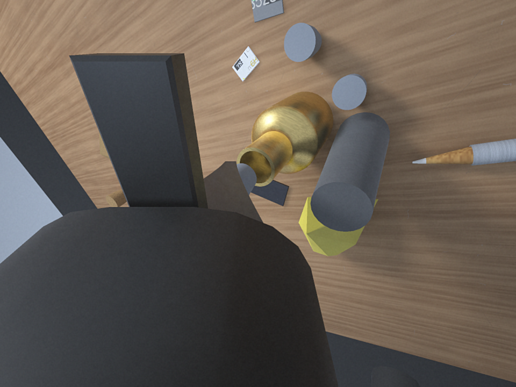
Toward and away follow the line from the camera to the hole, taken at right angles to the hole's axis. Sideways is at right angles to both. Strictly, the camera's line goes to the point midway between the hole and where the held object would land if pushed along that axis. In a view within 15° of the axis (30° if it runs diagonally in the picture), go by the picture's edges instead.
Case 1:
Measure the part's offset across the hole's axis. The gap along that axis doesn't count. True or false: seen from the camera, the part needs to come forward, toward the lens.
True

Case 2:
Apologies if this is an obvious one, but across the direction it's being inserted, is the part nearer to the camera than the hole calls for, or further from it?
further

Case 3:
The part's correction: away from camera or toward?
Toward the camera.
